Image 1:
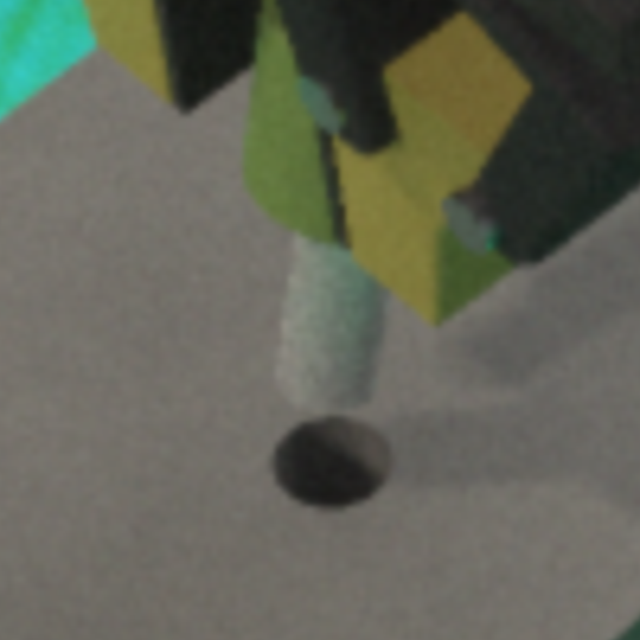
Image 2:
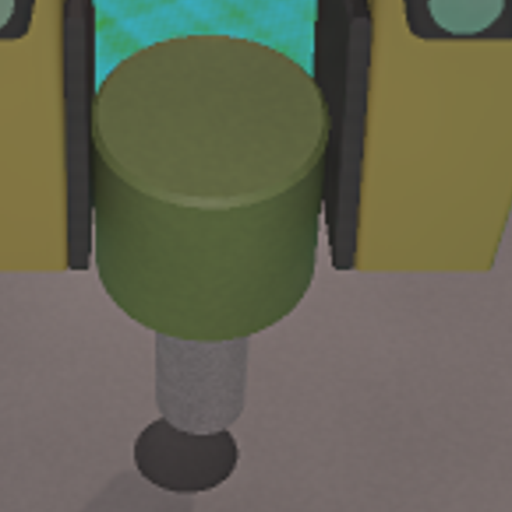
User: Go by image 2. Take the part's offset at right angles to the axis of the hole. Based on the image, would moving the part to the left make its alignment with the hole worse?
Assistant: No

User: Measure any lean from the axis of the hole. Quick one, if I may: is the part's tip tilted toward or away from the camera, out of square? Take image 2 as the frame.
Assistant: Away
